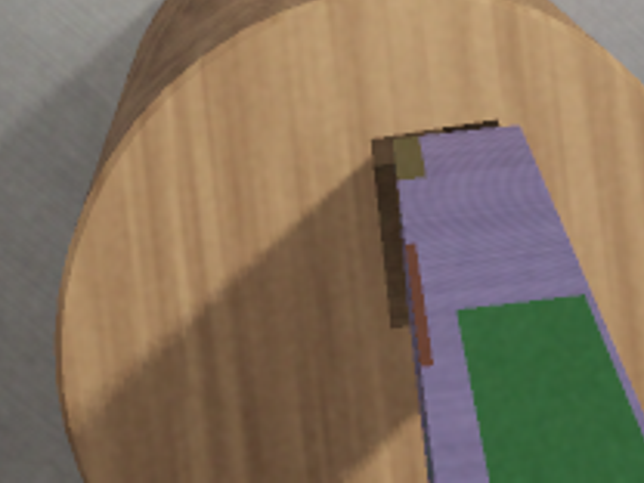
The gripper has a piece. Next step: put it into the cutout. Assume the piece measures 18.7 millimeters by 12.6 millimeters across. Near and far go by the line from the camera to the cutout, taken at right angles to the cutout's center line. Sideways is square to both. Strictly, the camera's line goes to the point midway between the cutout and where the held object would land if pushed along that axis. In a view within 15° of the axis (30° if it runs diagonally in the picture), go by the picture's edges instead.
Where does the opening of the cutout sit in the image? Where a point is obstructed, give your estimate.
(445, 223)
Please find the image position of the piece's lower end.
(464, 225)
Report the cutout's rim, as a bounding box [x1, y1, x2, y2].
[370, 119, 518, 329]
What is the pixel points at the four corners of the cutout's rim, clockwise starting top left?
(370, 138), (498, 119), (518, 306), (391, 329)
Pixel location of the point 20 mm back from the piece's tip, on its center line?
(492, 338)
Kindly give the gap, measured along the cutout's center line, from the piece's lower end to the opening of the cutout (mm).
1 mm
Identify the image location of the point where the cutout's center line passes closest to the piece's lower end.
(446, 227)
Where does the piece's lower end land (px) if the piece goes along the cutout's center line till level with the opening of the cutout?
(463, 221)
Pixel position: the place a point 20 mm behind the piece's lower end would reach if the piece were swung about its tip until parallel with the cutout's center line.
(511, 331)
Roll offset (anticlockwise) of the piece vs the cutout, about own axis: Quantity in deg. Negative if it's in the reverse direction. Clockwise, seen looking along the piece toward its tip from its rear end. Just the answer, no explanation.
-1
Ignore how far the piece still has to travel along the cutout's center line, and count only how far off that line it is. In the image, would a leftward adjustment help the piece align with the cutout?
Yes
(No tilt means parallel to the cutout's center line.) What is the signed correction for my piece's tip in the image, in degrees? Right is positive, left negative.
-5°
